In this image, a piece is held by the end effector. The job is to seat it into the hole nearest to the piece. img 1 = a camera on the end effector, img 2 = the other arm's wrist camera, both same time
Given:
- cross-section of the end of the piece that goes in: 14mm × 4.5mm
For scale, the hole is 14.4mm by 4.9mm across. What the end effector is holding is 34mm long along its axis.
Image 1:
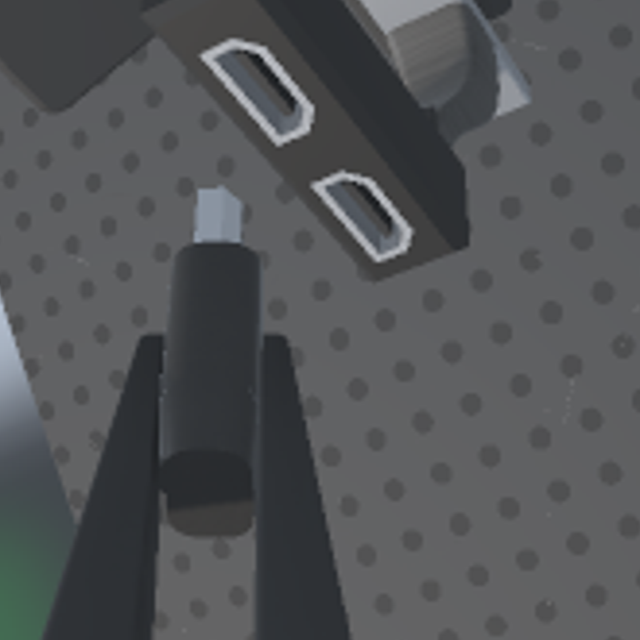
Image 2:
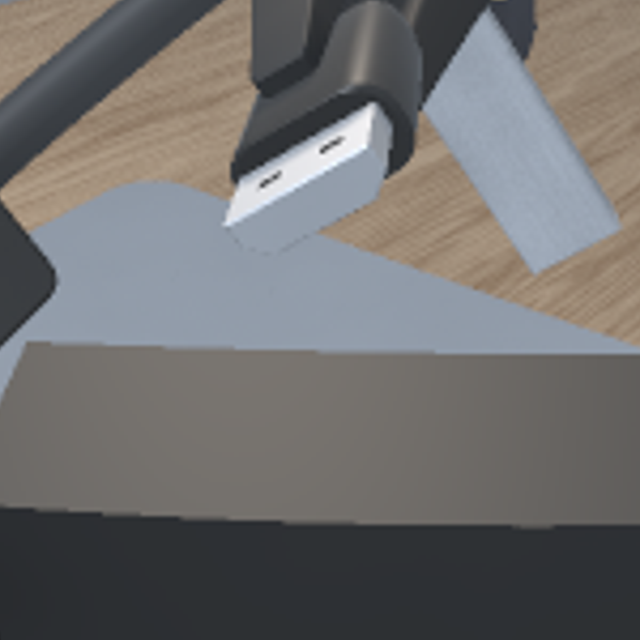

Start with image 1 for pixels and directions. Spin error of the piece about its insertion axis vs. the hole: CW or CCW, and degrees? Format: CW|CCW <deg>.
CW 32
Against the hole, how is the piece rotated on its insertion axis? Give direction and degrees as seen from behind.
Clockwise 32°
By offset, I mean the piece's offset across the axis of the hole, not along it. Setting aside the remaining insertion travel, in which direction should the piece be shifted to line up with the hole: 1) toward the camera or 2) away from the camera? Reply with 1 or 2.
1
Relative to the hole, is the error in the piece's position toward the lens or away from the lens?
Away from the lens
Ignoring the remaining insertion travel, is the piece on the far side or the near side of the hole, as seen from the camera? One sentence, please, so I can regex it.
It is on the far side.
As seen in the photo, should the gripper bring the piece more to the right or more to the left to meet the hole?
It should bring it more to the right.
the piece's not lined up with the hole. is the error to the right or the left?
to the left
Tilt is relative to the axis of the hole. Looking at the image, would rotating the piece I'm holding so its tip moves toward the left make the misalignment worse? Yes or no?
Yes
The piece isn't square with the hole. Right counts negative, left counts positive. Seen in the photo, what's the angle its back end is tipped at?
-2°
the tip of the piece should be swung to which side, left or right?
right
